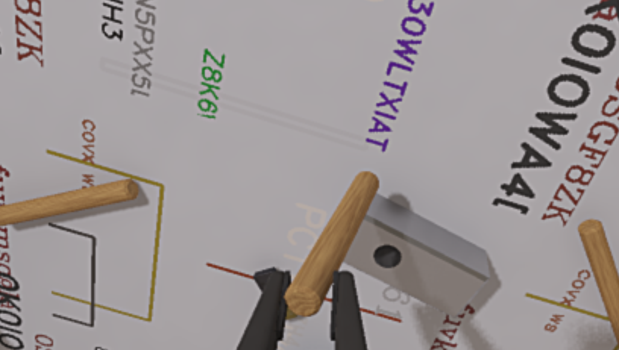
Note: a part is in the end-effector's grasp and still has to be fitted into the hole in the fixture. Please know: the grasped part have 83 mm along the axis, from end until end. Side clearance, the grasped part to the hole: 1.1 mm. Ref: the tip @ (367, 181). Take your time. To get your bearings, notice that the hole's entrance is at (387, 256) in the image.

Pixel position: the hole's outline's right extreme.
(401, 259)
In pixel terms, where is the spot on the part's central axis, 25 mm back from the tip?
(352, 209)
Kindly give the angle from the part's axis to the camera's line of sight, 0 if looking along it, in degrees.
27
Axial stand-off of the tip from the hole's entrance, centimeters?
0.23 cm
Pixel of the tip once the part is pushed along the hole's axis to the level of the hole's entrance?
(368, 179)
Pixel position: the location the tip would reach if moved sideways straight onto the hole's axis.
(387, 259)
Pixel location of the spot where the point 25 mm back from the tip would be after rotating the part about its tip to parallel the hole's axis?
(360, 212)
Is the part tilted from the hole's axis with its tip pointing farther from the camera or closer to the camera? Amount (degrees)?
2 degrees farther
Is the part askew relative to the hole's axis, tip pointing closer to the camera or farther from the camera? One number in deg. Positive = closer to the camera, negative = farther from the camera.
-2
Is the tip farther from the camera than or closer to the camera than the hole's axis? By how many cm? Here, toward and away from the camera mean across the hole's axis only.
3.66 cm closer
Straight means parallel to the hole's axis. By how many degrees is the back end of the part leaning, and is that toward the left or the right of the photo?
7°, toward the left.
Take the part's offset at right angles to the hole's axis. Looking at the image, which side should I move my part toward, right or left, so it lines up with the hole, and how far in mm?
Right, 13.6 mm
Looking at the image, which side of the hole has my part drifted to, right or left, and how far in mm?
Left, 13.6 mm
